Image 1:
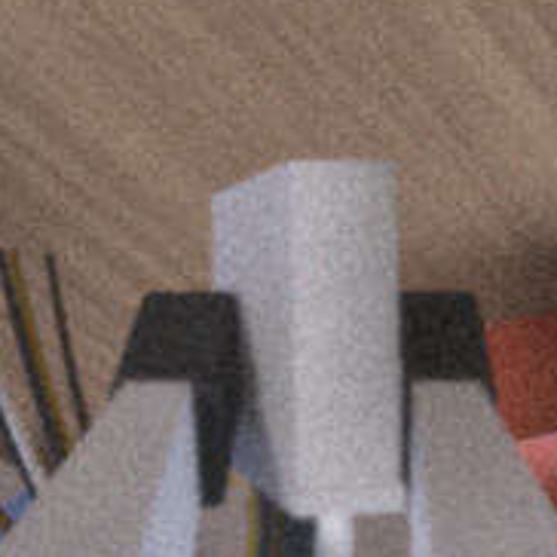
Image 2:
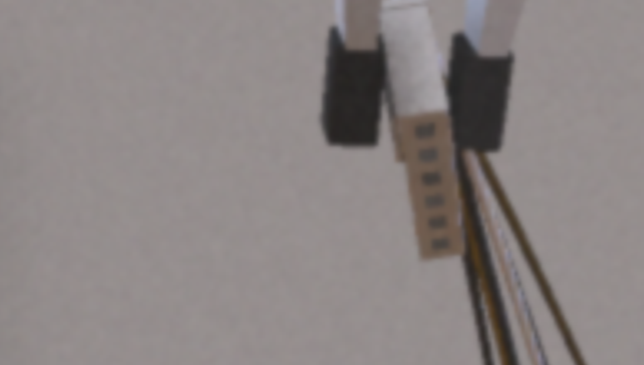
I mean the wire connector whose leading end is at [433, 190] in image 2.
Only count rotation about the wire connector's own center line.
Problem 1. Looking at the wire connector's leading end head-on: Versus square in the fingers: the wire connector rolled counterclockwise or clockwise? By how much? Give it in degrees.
16 deg counterclockwise
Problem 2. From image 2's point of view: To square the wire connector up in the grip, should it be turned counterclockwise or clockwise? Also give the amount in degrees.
16 deg clockwise
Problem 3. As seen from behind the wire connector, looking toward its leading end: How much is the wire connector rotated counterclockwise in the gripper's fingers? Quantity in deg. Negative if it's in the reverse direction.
-16
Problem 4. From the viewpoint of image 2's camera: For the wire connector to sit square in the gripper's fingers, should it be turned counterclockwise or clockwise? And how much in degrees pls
16 deg clockwise
